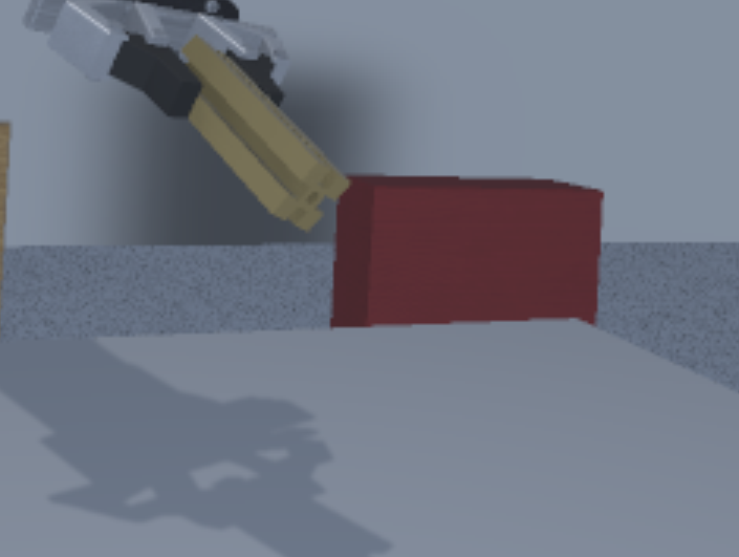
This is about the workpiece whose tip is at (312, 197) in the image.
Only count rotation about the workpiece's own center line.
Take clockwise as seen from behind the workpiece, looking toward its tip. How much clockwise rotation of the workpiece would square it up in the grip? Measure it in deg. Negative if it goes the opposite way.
22
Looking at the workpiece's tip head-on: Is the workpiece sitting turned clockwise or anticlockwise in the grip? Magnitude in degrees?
clockwise, 22°
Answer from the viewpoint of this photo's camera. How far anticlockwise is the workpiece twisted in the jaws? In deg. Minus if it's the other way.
-22
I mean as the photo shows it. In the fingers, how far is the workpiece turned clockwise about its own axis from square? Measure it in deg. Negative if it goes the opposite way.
22
